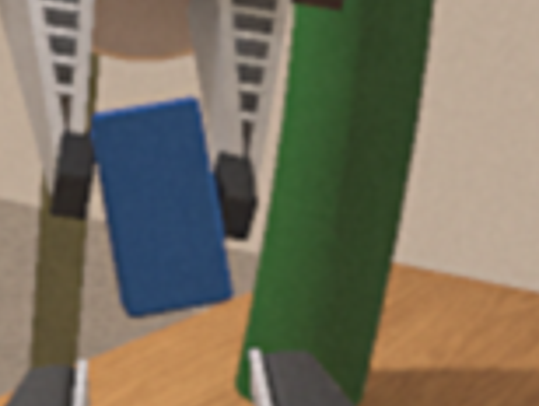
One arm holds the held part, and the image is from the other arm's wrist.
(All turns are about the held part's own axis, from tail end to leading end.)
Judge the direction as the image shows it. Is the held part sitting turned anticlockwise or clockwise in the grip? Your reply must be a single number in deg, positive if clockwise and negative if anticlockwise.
-17.6

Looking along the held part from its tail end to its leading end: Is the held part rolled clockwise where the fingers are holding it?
Yes

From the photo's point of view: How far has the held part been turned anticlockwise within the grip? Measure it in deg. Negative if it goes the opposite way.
17.6

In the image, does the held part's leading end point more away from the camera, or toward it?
Toward

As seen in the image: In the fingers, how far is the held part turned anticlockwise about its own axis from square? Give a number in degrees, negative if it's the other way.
17.6
